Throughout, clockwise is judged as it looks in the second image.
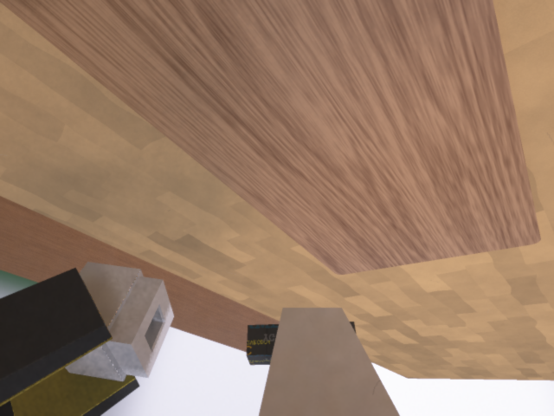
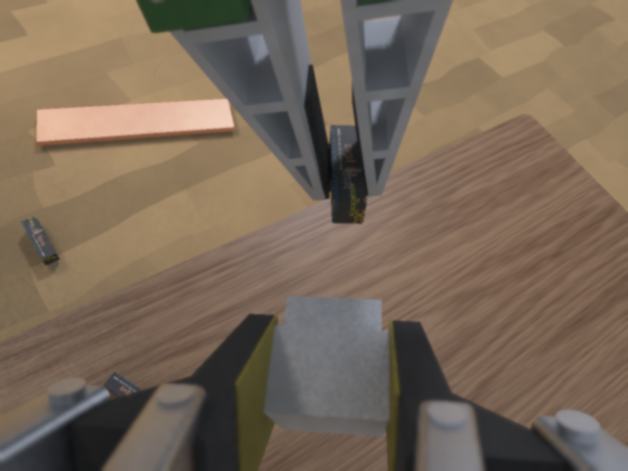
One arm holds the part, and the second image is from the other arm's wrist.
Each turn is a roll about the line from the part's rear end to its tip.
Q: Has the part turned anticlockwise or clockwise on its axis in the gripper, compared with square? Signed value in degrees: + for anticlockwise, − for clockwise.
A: -12
